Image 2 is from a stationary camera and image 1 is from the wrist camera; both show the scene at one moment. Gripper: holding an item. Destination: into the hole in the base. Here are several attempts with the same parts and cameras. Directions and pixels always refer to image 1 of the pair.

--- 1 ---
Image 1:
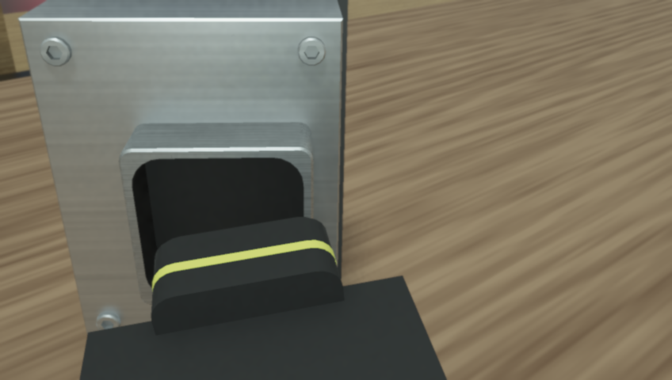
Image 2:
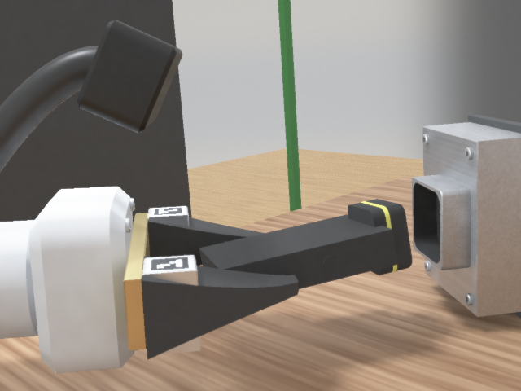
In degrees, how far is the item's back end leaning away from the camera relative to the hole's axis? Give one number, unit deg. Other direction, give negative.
4

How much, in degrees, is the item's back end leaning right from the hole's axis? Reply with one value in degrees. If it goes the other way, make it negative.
8

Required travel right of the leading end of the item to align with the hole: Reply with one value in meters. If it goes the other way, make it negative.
-0.0060

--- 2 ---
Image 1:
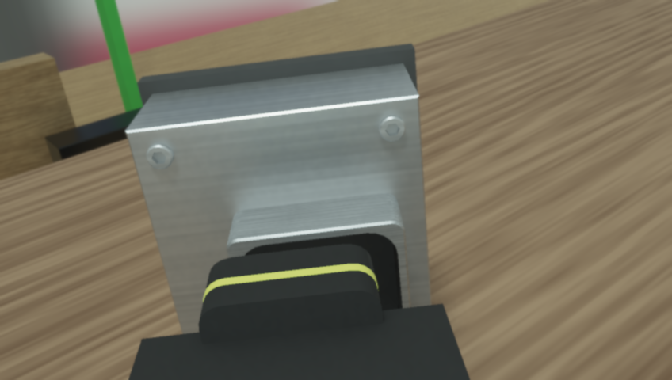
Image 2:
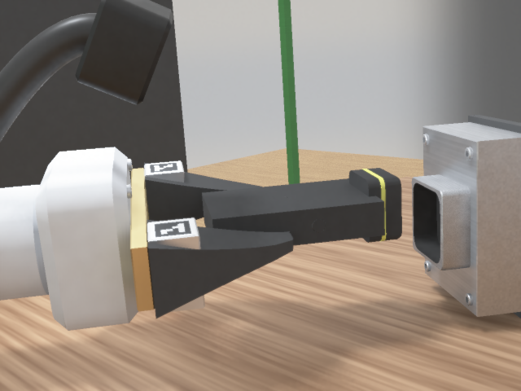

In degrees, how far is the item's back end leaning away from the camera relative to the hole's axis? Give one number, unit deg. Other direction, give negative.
0

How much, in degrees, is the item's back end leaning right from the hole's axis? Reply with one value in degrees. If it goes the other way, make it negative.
2

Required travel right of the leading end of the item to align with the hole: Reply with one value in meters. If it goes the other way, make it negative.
0.0049
